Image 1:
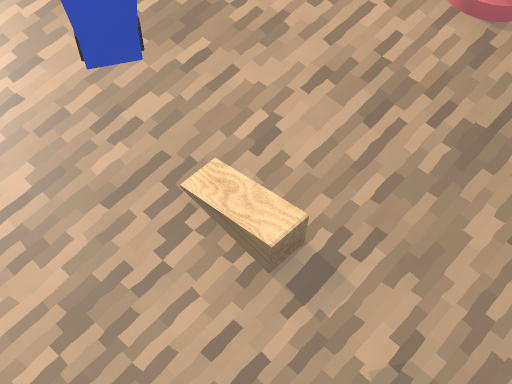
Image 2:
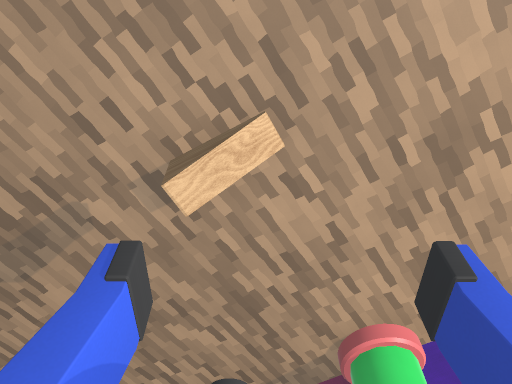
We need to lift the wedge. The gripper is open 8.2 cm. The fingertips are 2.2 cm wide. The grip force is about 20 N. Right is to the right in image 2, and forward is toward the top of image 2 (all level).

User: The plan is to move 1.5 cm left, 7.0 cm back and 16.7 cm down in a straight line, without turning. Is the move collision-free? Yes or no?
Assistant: No
